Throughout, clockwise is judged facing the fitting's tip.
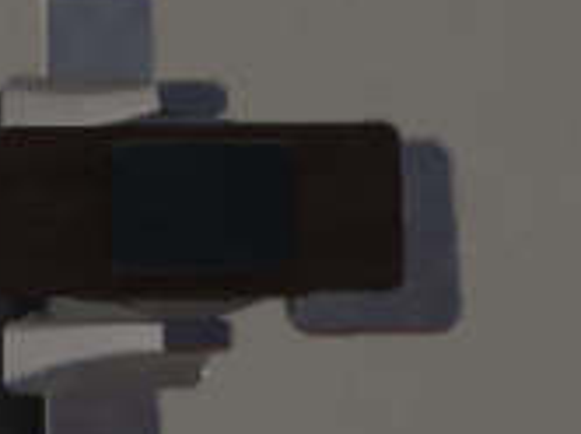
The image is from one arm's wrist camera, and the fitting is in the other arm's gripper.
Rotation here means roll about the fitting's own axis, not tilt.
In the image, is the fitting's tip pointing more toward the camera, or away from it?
Toward
